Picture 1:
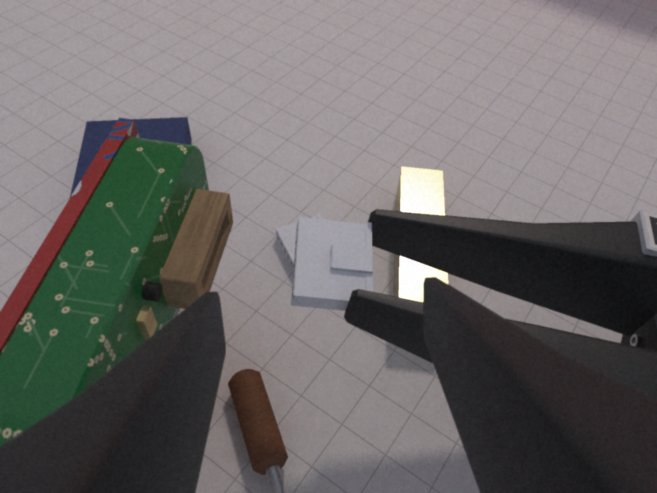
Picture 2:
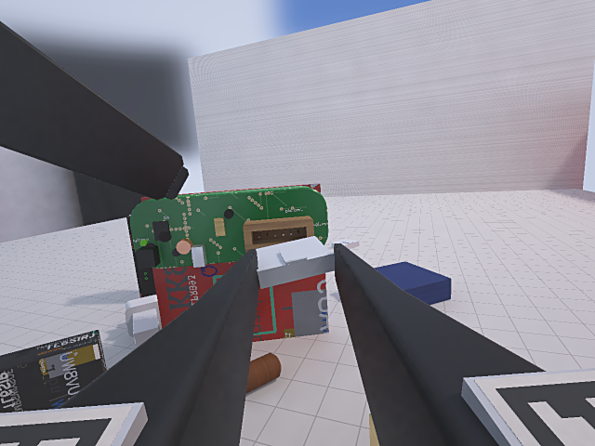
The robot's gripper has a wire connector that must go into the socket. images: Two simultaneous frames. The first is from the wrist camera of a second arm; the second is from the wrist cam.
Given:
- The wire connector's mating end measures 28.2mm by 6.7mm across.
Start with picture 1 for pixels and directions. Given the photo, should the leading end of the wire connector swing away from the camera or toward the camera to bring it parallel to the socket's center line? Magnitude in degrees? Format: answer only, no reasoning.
away, 10°
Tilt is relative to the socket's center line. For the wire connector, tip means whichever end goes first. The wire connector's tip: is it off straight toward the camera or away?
Toward, by 10°.
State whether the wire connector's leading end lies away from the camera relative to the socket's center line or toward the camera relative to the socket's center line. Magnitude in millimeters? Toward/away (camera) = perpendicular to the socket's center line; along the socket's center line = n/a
away, 2.0 mm
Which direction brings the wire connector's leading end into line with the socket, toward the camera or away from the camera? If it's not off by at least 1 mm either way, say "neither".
toward
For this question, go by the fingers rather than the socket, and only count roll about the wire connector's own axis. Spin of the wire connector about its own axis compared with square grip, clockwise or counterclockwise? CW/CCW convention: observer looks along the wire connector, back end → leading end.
counterclockwise
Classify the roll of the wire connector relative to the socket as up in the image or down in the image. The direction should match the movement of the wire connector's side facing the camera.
down
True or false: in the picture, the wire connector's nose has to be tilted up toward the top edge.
True
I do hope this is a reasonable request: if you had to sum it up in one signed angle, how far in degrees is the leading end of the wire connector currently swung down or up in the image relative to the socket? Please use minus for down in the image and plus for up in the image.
-2°
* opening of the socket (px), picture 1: (216, 250)
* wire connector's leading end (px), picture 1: (294, 259)
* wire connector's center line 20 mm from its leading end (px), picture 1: (358, 266)
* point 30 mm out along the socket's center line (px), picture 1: (312, 264)
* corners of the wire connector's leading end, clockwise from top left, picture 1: (298, 216), (293, 295), (290, 305), (296, 228)
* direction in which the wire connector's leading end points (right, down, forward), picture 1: [-0.99, -0.11, -0.12]
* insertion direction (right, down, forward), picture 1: [-0.99, -0.14, 0.06]
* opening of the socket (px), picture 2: (279, 235)
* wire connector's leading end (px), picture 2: (285, 249)
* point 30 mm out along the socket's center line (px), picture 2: (282, 250)
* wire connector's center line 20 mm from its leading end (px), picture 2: (295, 267)
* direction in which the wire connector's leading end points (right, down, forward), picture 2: [-0.24, -0.27, 0.93]
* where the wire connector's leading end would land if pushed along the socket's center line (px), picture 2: (282, 237)
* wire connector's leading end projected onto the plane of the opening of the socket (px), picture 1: (218, 248)
